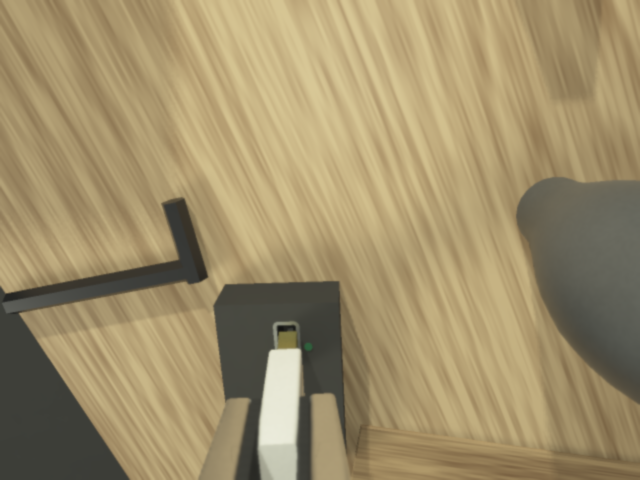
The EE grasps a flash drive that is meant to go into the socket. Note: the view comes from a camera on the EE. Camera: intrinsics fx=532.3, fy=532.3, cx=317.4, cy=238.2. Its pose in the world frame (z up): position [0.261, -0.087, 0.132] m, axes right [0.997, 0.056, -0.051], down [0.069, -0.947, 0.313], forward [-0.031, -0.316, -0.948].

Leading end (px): (289, 352)
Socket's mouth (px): (287, 346)
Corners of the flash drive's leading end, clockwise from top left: (278, 331), (297, 330), (300, 372), (282, 373)
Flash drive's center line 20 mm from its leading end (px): (286, 400)
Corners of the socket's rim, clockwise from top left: (276, 325), (295, 324), (299, 368), (280, 368)
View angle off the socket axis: 30°
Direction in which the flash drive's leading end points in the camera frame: [-0.01, -0.31, 0.95]
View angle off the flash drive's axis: 30°
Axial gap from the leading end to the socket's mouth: 1.8 mm
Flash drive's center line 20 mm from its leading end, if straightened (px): (280, 400)
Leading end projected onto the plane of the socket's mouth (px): (290, 349)
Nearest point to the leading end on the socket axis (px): (287, 350)

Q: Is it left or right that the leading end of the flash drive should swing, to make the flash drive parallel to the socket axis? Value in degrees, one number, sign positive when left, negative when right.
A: -4

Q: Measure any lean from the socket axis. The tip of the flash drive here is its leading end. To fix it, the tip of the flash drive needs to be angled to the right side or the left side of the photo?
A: It needs to be angled to the right side.

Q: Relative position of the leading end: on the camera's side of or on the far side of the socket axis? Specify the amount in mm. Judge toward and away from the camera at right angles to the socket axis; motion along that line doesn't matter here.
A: 0.5 mm to the far side

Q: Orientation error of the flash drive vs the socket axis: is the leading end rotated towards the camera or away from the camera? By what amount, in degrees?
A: 1° away

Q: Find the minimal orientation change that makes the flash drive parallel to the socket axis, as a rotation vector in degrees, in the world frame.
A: [0, -4, 0]

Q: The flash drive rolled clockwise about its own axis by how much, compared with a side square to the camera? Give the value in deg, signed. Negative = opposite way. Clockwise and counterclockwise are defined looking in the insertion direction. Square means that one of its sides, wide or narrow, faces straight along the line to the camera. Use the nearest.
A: -8

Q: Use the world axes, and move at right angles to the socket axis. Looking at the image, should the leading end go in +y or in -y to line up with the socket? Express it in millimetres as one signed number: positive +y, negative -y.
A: 0.6

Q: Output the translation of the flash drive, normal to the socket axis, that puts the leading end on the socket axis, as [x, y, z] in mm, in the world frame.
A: [-0.7, 0.6, 0.0]

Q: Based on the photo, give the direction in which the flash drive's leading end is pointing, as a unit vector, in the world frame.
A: [-0.06, 0.00, -1.00]
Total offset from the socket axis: 0.9 mm
